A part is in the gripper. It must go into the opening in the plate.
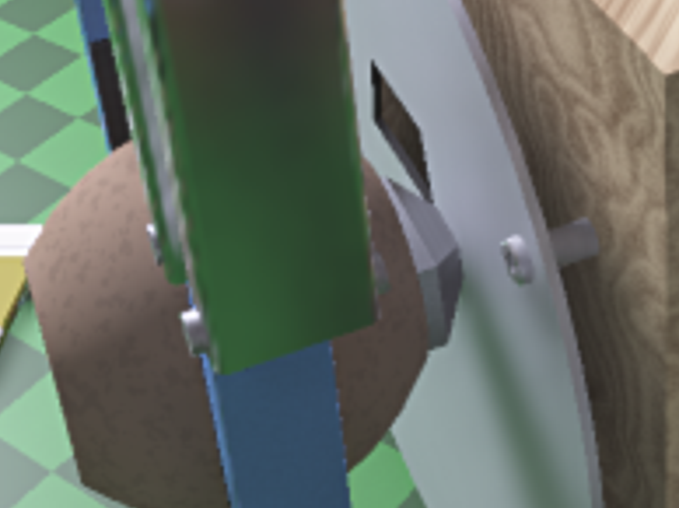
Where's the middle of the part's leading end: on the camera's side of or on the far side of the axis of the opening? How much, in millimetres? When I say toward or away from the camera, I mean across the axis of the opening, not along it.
Hard to tell from this view: probably between 17.0 mm to the camera's side and 7.0 mm to the camera's side. I'd look again from closer, or from another side.
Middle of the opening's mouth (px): (399, 130)
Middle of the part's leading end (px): (448, 238)
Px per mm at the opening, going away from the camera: 1.6
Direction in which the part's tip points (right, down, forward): [0.93, -0.24, 0.28]
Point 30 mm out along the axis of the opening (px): (217, 186)
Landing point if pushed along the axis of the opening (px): (453, 237)
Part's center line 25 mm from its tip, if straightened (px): (289, 291)
